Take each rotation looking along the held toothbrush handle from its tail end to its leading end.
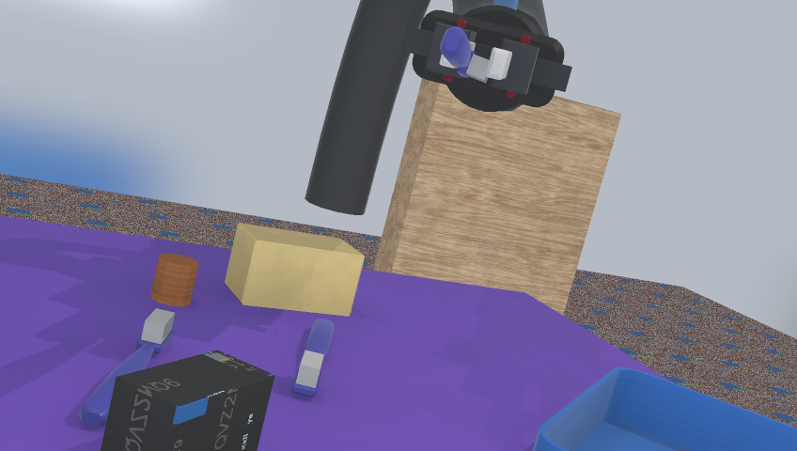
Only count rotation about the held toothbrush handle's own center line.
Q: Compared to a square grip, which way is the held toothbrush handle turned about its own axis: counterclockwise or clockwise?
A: Counterclockwise
